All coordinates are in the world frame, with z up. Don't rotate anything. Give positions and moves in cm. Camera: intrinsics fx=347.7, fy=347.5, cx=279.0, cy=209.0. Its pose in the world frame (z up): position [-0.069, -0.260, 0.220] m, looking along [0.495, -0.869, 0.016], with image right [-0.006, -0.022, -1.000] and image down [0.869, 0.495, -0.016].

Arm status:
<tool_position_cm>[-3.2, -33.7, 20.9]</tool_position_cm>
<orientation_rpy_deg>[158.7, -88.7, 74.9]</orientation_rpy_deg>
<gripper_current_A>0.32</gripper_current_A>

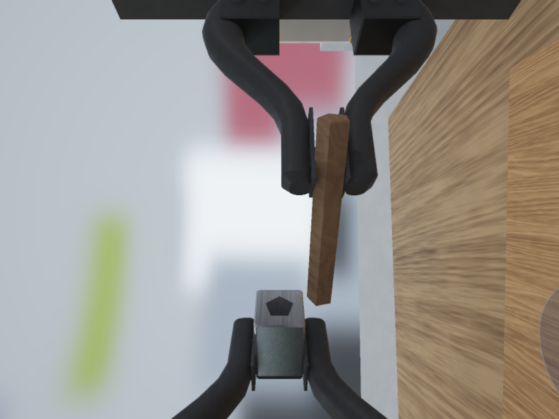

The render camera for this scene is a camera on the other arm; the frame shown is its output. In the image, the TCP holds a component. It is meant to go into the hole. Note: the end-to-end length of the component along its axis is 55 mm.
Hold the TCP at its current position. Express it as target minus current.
[0.0, 0.0, 0.0]

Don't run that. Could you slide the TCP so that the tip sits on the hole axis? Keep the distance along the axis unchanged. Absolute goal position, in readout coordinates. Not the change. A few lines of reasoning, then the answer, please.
Now at [-3.2, -33.7, 20.9]
Move by [0.0, 0.4, 1.2]
x: -3.2 + 0.0 = -3.2
y: -33.7 + 0.4 = -33.3
z: 20.9 + 1.2 = 22.1
So: [-3.2, -33.3, 22.1]
